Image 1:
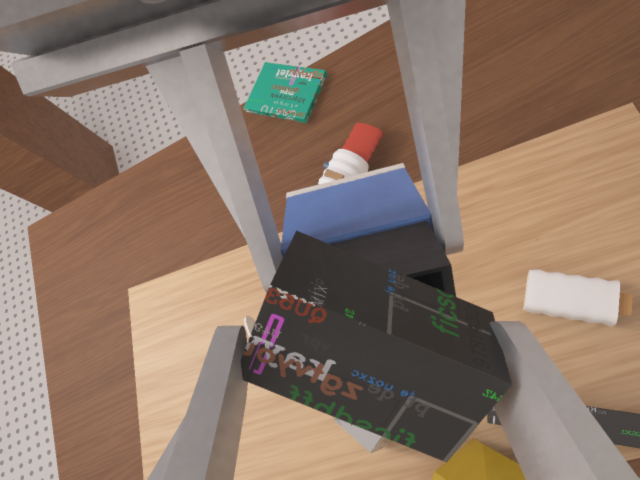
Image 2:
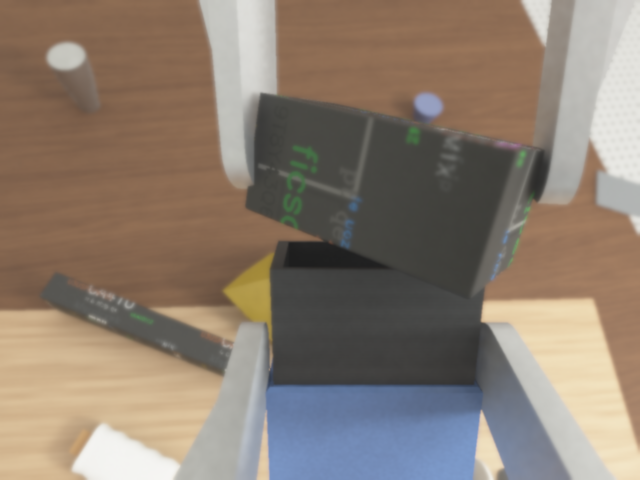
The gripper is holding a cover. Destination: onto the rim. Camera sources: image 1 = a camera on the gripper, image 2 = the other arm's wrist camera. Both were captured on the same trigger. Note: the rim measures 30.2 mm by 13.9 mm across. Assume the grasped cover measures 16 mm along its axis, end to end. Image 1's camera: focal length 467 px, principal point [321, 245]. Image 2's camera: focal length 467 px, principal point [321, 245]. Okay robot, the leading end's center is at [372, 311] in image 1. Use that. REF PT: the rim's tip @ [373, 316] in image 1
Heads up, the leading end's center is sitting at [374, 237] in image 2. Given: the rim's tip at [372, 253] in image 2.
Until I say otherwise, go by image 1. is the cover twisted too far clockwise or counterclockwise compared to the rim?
clockwise

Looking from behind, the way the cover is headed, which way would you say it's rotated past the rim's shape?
Clockwise.

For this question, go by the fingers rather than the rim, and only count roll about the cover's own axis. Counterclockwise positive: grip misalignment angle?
-21°

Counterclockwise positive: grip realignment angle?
+21°

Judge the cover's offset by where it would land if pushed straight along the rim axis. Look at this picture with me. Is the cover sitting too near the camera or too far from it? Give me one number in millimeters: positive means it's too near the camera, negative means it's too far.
+3.7 mm

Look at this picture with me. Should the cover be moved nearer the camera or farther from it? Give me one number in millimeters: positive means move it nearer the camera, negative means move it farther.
-3.7 mm

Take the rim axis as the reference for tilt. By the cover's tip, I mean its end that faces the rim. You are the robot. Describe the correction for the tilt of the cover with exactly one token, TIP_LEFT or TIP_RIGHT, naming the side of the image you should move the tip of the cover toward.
TIP_LEFT

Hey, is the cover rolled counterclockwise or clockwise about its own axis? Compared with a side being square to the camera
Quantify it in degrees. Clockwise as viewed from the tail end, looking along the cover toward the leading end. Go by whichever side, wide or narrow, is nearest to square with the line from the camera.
18° clockwise
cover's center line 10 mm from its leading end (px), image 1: [368, 349]
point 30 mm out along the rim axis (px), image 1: [401, 459]
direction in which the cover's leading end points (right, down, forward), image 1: [0.17, -0.46, 0.87]
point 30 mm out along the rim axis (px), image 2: [380, 40]
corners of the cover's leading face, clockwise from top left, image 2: [244, 209], [315, 198], [509, 267], [469, 300]
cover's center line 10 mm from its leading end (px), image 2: [390, 168]
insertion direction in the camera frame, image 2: [0.00, 0.95, 0.30]
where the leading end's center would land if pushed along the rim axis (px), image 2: [373, 261]
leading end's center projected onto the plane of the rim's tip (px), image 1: [370, 299]

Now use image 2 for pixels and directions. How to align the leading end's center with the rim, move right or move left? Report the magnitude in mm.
0.1 mm left

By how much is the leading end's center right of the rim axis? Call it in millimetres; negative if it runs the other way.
+0.1
